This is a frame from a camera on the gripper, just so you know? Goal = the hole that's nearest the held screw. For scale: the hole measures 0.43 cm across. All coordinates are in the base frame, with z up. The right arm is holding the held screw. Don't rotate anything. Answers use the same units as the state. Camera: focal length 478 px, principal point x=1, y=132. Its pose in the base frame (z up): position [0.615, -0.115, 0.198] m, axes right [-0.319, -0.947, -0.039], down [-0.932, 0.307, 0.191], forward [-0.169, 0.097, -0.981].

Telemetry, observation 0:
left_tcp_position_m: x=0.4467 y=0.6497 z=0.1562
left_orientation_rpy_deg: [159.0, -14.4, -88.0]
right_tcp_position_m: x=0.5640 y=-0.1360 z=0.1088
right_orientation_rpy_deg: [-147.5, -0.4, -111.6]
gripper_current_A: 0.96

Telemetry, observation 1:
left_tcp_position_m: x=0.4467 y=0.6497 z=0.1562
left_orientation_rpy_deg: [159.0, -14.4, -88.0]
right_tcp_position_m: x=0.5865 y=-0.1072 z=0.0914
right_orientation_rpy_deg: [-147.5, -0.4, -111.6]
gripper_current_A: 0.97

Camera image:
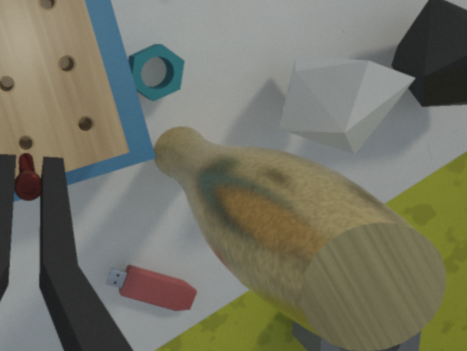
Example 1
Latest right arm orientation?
[-147.5, -0.4, -111.6]

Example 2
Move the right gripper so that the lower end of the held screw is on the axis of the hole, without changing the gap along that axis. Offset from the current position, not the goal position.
x=-0.0007 y=0.0000 z=0.0000
